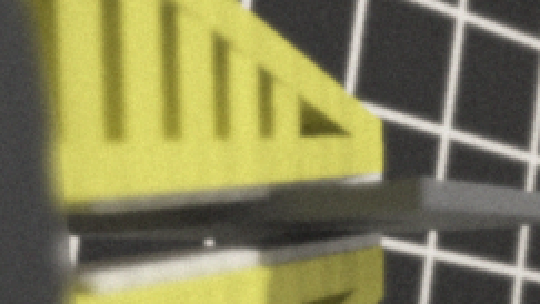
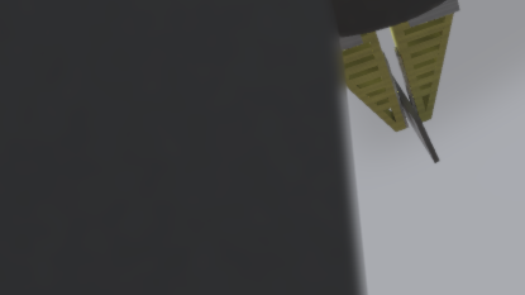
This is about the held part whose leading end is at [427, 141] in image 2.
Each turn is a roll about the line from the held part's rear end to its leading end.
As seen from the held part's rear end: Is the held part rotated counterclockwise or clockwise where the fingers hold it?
clockwise
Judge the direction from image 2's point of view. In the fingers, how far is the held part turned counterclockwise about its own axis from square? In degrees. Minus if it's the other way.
6
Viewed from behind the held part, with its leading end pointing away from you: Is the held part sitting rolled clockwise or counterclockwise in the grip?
clockwise
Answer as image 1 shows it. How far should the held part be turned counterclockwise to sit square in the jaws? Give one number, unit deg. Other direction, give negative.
6
